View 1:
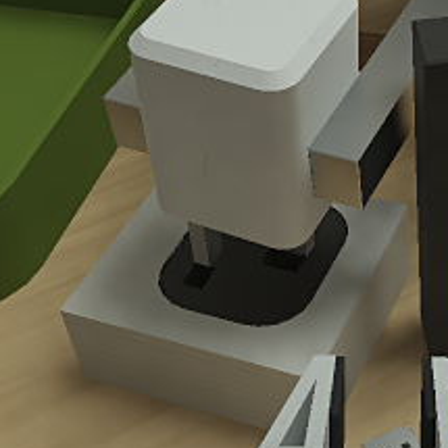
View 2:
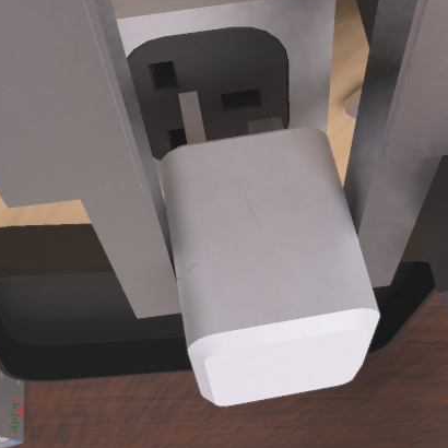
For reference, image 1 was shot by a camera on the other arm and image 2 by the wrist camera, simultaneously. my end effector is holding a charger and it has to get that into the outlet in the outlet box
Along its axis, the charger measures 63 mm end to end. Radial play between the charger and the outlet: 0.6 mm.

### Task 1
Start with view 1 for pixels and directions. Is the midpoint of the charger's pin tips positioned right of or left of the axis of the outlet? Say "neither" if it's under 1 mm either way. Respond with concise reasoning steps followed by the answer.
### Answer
Tip at (267,237), outlet at (255,253)
Gap along the axis ≈ 7.4 mm
Pushed straight in, it lands at (270,259)
Its miss has a component of 14.3 px right
Scale that way ≈ 4.18 px/mm
Offset = 14.3 / 4.18 = 3.4 mm
Answer: right

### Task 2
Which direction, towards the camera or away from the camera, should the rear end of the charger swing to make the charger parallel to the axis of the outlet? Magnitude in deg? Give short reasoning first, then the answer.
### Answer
Tip at (267,237)
50 mm back along its center line: (250,64)
If it were straight, that would be at (239,62)
The difference has a component of 3.4 px towards the camera
At about 2.85 px/mm, that's 3.4 / 2.85 = 1.2 mm
Its rear end leans asin(1.2 / 50) = 1° that way, so its tip points away from the camera
Answer: away, 1°

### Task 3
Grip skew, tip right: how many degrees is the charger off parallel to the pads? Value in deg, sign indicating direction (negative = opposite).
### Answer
-3

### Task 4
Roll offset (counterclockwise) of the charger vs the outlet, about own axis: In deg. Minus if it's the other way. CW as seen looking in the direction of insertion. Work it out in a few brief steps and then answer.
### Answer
Across its tip, its midline runs from (223,224) to (311,251)
Matched to the outlet, that would run from (223,225) to (312,250)
So it's rolled about 2° clockwise
Answer: -2

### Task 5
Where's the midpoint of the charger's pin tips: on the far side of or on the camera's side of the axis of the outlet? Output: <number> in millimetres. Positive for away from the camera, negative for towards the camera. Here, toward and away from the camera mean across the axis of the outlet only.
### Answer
-3.1

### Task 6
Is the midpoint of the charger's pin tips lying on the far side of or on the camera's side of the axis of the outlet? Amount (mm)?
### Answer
camera's side, 3.1 mm

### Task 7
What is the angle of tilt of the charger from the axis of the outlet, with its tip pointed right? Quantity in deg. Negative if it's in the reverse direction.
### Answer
-2

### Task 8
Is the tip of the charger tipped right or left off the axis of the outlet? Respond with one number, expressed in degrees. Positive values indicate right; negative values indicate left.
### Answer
-2
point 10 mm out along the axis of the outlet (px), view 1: (249,223)
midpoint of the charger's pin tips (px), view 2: (233,128)
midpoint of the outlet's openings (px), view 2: (210,104)
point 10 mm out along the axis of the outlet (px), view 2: (215,137)
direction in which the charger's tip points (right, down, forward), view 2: [-0.19, -0.90, 0.40]
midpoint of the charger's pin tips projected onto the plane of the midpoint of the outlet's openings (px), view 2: (229,104)

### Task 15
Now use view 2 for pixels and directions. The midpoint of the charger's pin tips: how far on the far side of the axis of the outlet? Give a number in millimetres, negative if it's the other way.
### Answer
0.8
